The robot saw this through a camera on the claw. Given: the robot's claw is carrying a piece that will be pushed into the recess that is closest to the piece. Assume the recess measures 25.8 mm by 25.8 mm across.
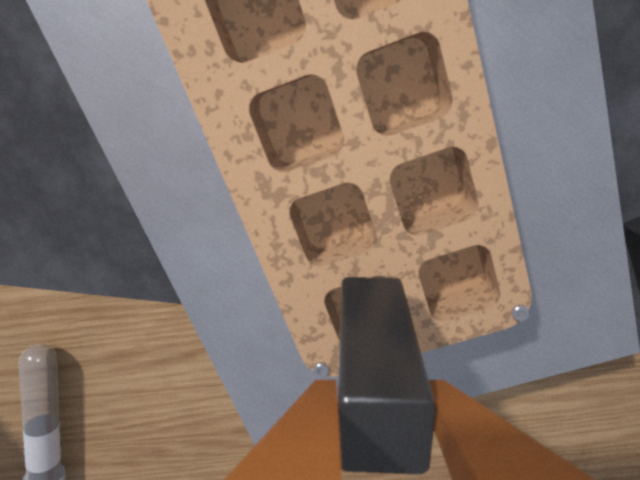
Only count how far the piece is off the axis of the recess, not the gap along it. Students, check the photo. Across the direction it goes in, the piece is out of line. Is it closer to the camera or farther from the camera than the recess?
Closer
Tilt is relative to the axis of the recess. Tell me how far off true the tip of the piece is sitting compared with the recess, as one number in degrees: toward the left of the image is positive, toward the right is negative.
-2°
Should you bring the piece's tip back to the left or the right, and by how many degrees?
The left, 2°
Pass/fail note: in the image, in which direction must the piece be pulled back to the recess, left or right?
Left
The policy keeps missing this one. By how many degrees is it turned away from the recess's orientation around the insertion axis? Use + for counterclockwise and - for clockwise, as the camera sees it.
-19°
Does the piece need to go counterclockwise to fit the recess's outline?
Yes
